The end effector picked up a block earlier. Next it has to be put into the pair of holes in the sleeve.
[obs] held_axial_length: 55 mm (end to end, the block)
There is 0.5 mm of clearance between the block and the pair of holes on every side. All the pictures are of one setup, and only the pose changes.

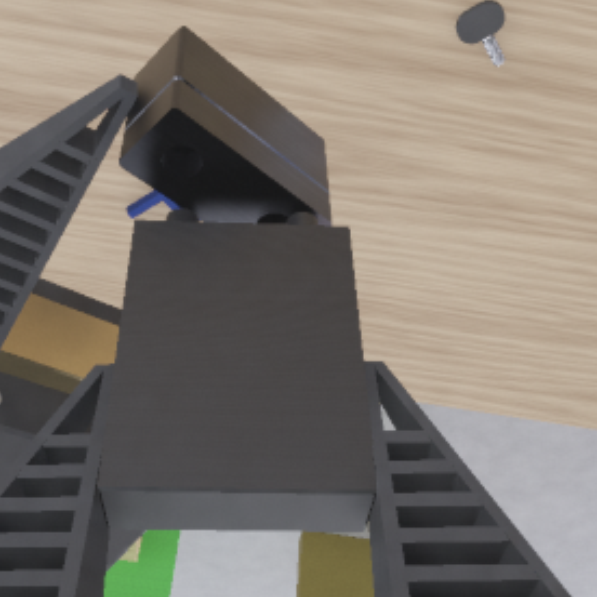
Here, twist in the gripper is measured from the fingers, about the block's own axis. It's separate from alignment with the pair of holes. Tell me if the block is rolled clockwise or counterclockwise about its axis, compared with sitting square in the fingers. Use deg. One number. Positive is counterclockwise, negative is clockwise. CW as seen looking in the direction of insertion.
-3

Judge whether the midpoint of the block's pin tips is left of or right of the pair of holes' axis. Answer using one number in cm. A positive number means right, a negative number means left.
0.22

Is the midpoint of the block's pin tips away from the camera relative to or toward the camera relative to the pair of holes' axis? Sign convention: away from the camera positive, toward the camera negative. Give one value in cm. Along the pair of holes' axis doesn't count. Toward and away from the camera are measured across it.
0.46
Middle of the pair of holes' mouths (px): (229, 195)
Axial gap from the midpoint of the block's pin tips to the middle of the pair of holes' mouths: 0.07 cm

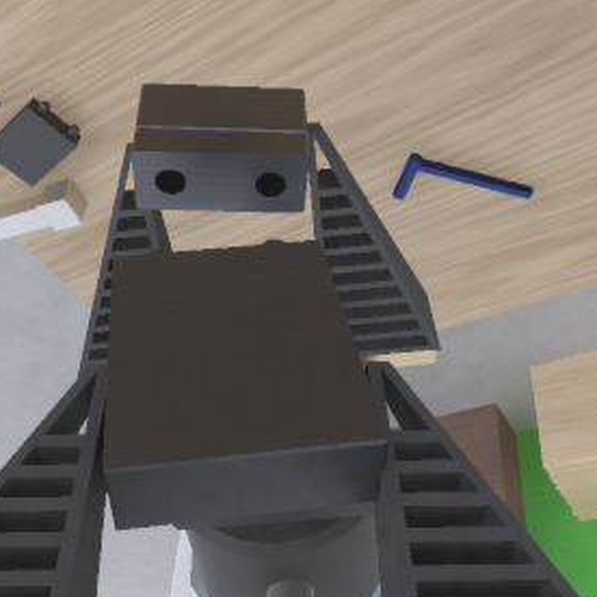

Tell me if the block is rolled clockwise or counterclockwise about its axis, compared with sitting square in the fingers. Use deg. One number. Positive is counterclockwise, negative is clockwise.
1

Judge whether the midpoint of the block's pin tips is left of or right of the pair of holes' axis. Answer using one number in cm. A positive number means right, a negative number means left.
-0.03

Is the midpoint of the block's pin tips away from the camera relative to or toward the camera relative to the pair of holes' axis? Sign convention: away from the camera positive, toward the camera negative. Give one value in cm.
-0.60
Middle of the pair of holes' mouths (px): (220, 183)
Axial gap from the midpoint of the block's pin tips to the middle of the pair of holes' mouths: 2.66 cm

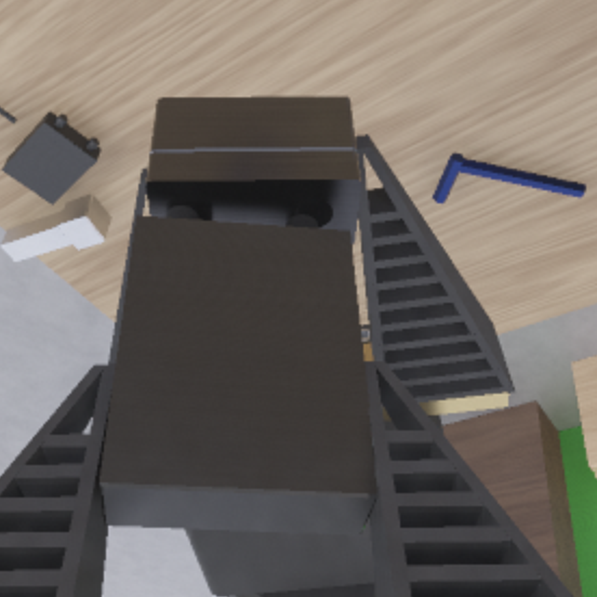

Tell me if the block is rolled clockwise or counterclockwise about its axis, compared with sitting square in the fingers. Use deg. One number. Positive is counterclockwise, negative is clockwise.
-6

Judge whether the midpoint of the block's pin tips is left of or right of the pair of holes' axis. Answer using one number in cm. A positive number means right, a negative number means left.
-0.20

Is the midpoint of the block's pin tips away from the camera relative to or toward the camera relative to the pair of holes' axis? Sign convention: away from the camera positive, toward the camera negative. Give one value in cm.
0.11
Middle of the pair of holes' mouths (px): (254, 214)
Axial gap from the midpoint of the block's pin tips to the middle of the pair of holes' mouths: 0.01 cm

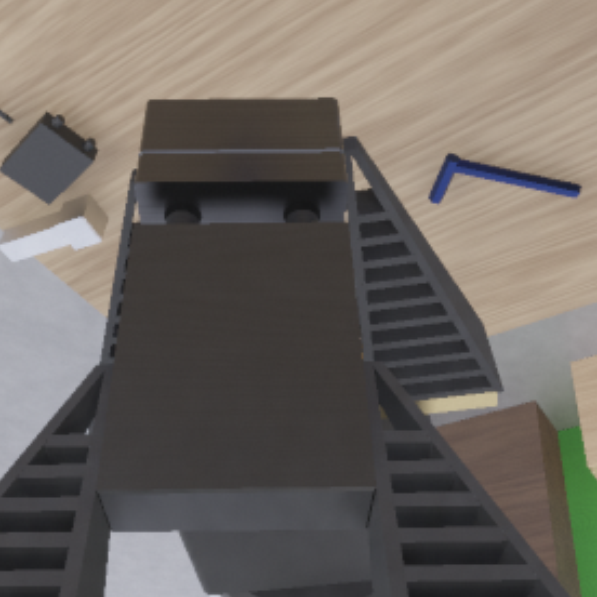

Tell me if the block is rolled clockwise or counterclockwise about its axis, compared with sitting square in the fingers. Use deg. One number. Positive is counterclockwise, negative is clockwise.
0

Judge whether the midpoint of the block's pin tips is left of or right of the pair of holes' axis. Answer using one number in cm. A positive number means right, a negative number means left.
0.00

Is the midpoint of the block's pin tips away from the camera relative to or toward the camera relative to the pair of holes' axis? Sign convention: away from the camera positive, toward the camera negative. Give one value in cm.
0.00
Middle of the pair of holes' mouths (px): (242, 215)
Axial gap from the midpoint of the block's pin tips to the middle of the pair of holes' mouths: 0.11 cm

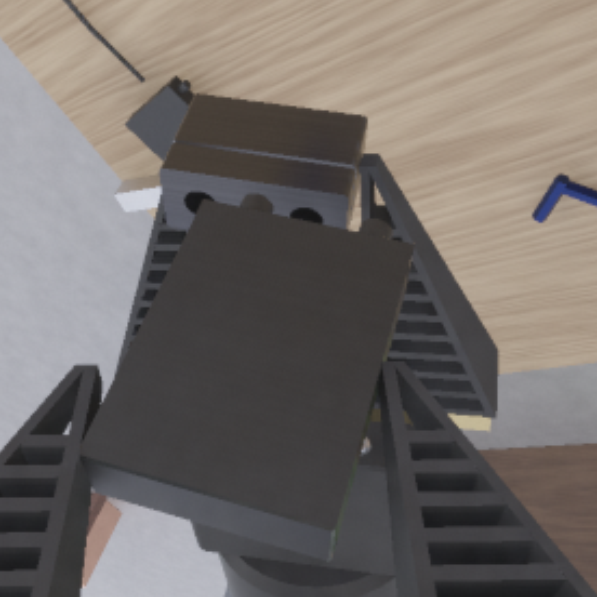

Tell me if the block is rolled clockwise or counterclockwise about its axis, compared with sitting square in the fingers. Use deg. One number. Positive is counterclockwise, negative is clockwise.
1

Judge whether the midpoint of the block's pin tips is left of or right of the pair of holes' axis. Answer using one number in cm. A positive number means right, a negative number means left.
1.09

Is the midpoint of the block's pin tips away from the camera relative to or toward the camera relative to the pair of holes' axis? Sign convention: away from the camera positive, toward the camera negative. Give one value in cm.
-1.34
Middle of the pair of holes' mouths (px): (253, 212)
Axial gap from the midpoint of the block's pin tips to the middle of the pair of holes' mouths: 0.96 cm

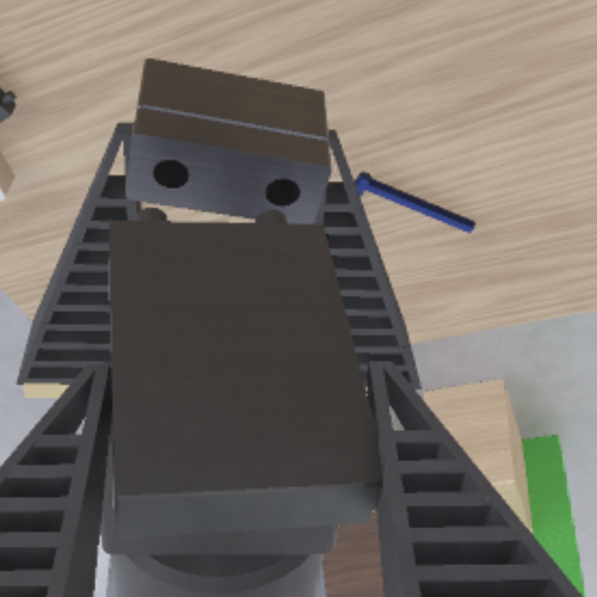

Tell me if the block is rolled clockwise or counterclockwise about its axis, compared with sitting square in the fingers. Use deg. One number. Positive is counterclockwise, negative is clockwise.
-9

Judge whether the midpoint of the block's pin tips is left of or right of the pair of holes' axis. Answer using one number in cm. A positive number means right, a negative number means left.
-0.25

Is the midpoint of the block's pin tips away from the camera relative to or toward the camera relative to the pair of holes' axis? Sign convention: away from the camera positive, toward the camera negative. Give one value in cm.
-0.14
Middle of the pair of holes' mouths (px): (227, 183)
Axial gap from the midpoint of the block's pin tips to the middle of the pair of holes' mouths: 1.09 cm

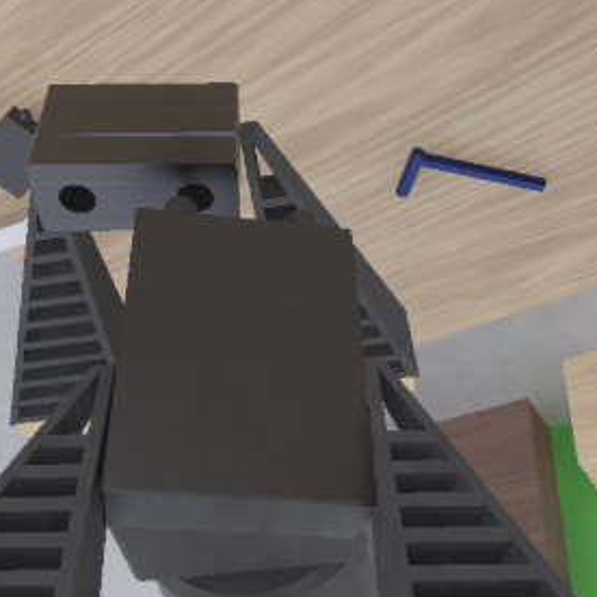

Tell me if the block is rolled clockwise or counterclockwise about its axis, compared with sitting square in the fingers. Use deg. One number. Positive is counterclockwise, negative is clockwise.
-9

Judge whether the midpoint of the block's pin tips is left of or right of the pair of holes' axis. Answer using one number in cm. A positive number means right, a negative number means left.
1.79

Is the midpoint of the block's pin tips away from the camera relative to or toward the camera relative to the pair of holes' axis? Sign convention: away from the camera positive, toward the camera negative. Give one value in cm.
-0.32
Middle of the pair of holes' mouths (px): (136, 198)
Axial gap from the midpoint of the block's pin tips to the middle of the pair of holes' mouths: 0.45 cm

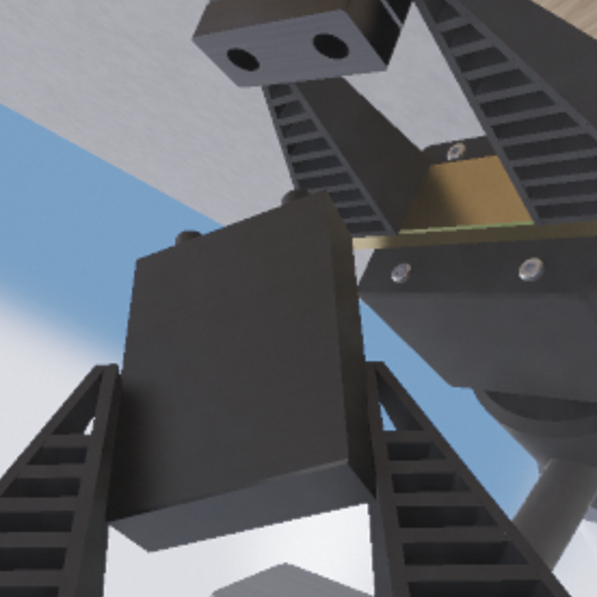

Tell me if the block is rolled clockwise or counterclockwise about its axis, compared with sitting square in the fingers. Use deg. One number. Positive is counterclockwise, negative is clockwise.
25

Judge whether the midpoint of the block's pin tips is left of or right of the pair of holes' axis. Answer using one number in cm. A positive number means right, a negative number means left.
0.42

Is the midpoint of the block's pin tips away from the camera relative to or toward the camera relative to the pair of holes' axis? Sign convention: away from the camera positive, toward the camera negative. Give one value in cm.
0.29
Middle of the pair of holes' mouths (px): (284, 53)
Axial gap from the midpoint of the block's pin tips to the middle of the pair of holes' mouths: 2.99 cm
